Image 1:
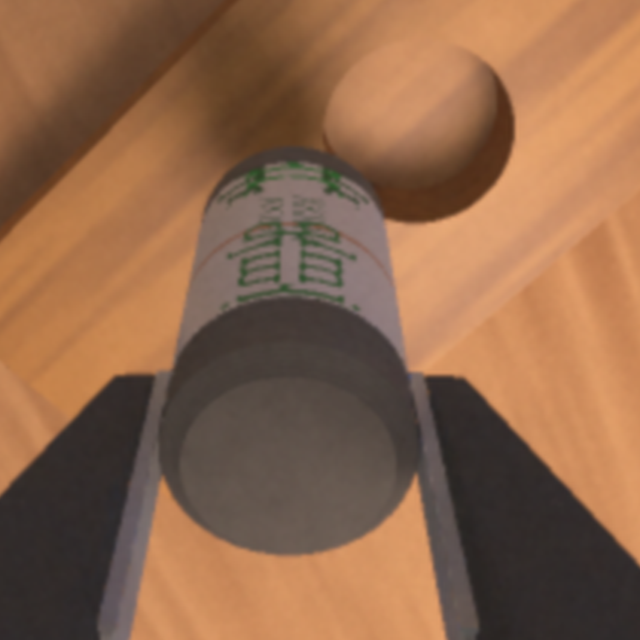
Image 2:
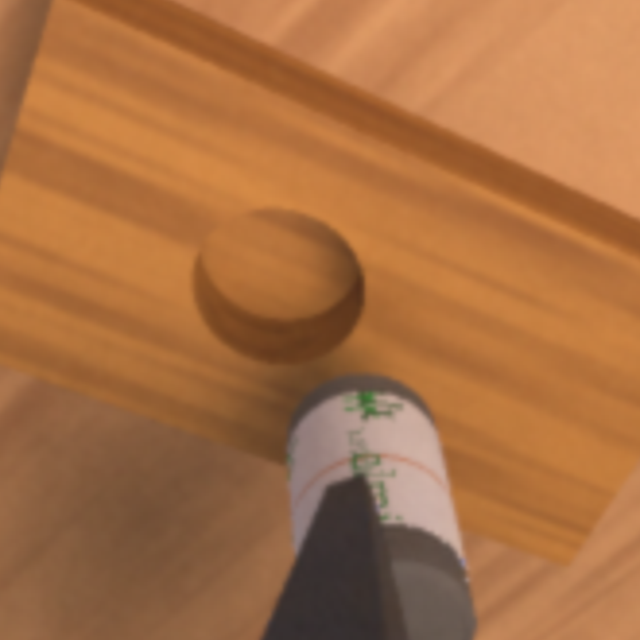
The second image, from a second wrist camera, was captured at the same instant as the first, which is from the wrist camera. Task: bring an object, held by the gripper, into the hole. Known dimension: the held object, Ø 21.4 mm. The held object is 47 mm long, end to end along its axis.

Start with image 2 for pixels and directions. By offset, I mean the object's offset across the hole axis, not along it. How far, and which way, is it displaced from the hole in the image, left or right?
12.1 mm right
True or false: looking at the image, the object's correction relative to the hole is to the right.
False
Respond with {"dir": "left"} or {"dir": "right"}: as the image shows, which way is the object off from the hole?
{"dir": "right"}
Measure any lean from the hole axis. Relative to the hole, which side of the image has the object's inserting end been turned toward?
Left
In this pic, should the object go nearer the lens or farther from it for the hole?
Nearer
